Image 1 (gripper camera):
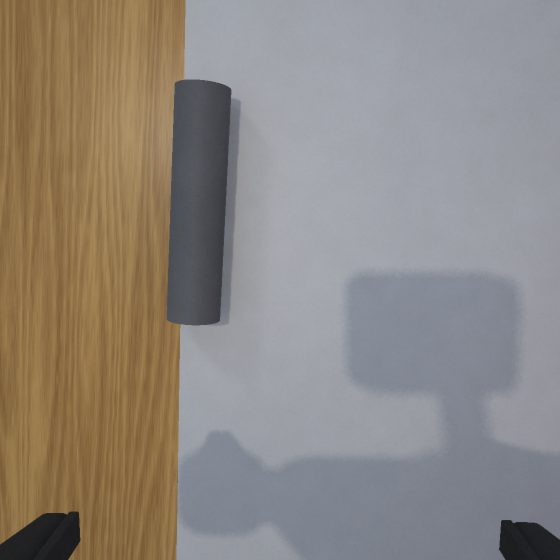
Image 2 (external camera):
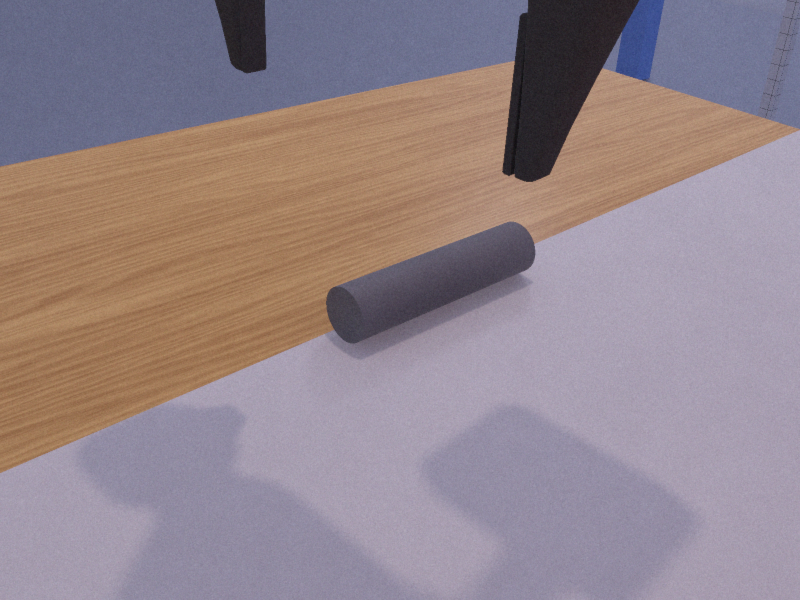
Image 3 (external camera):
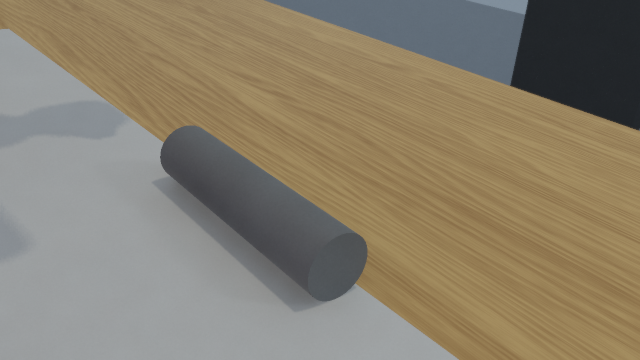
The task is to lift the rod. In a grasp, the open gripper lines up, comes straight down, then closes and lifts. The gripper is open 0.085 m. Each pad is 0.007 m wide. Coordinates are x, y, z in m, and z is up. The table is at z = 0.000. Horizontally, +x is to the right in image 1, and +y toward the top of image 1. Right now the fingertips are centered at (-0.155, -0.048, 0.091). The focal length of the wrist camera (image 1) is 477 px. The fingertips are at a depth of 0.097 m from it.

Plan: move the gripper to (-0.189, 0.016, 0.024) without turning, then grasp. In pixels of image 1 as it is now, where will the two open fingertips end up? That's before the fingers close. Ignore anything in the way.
(54, 214) and (313, 216)

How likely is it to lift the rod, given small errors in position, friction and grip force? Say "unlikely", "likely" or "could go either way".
unlikely
